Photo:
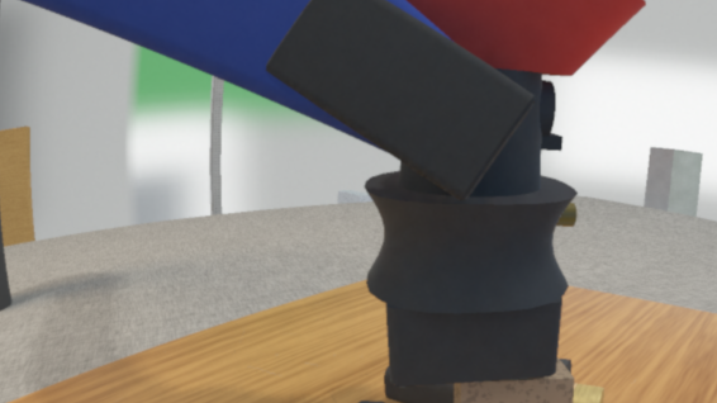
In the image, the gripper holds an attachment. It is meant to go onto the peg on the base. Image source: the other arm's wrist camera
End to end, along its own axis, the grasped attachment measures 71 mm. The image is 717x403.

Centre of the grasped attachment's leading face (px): (465, 344)
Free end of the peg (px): (509, 362)
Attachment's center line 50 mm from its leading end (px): (475, 95)
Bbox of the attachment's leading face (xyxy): [389, 311, 559, 388]
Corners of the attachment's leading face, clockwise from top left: (389, 317), (521, 311), (559, 377), (390, 388)
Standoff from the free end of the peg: 4.0 mm
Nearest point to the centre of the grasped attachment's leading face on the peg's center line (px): (509, 344)
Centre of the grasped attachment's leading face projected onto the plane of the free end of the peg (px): (465, 362)

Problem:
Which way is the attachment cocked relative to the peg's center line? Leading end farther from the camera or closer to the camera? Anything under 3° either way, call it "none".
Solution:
Farther

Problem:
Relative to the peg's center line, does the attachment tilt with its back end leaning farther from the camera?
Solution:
No

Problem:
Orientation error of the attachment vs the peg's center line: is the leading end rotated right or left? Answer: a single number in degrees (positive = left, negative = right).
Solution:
1

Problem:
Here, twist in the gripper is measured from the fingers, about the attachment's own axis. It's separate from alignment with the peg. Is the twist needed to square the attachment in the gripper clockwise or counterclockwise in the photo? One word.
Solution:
clockwise

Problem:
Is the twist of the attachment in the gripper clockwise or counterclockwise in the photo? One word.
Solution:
counterclockwise
